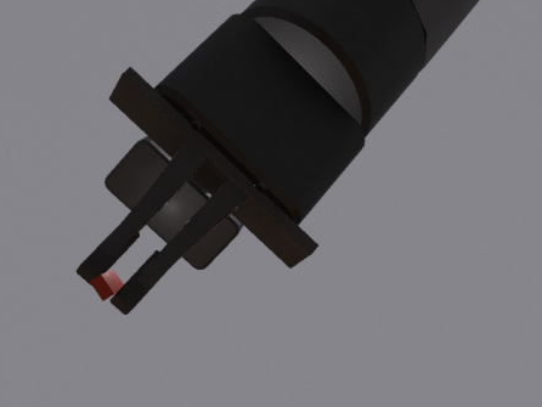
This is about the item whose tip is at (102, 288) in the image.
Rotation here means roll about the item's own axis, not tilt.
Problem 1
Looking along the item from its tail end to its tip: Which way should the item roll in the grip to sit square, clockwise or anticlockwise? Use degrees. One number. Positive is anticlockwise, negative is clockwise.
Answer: -14

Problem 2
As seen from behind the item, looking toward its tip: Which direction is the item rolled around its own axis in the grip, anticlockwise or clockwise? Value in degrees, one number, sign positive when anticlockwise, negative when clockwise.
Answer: 14

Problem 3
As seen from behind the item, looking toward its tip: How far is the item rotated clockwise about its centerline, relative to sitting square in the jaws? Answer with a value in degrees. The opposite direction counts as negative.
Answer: -14
